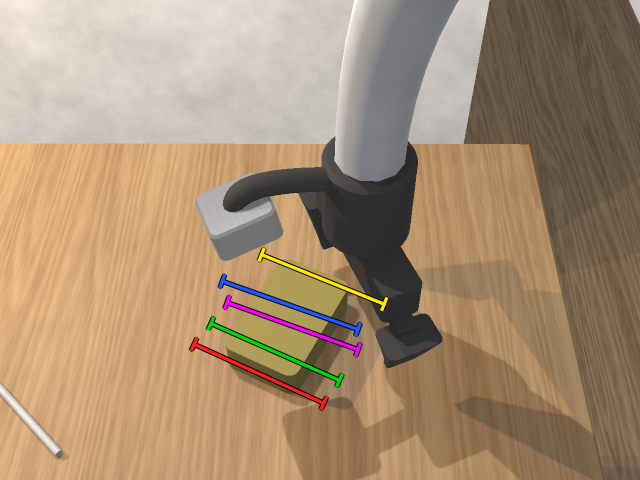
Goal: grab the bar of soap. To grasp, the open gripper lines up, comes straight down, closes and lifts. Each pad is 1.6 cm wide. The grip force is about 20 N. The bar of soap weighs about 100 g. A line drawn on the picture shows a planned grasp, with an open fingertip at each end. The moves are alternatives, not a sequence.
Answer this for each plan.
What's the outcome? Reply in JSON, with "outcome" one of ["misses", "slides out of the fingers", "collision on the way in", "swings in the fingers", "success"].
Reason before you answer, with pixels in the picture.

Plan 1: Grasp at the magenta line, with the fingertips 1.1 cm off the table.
Open fingertips: (227, 302) and (357, 349)
Way in: clear.
The fingers overlap it by 1.5 cm from their tips.
Width at the pads: 5.7 cm
Once gripped, the pads press on it head-on.
Weight: about 100 g
Center of mass: (288, 323), 0.1 cm horizontally from the middle of where it's gripped
The pads can hold that.
Answer: {"outcome": "success"}

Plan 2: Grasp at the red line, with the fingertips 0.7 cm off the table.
Open fingertips: (194, 344) and (323, 403)
Way in: clear.
The fingers overlap it by 1.9 cm from their tips.
Width at the pads: 5.6 cm
Once gripped, the pads press on it head-on.
Weight: about 100 g
Center of mass: (288, 323), 4.2 cm horizontally from the middle of where it's gripped
The pads can hold that.
Answer: {"outcome": "success"}

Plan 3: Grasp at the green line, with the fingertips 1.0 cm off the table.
Open fingertips: (210, 323) and (339, 380)
Way in: clear.
The fingers overlap it by 1.6 cm from their tips.
Width at the pads: 5.6 cm
Once gripped, the pads press on it head-on.
Weight: about 100 g
Center of mass: (288, 323), 2.3 cm horizontally from the middle of where it's gripped
The pads can hold that.
Answer: {"outcome": "success"}
